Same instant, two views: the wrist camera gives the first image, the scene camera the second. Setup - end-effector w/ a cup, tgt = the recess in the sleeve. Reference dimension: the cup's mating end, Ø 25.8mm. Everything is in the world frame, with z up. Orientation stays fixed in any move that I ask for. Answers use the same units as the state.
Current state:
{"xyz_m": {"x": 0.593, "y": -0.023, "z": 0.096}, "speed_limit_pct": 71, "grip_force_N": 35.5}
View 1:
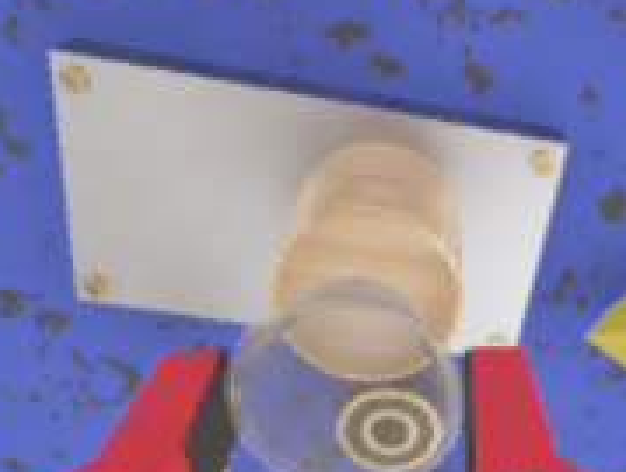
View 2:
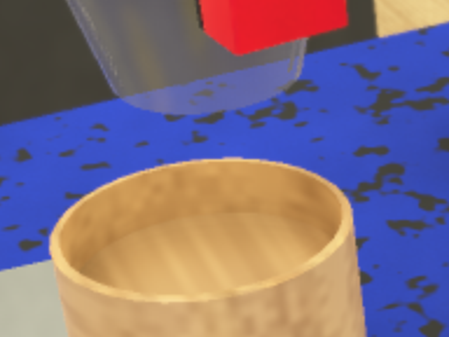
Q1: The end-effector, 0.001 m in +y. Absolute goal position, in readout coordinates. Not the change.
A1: {"x": 0.593, "y": -0.022, "z": 0.096}

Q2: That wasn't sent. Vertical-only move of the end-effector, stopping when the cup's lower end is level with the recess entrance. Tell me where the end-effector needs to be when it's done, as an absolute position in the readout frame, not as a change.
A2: {"x": 0.593, "y": -0.023, "z": 0.074}
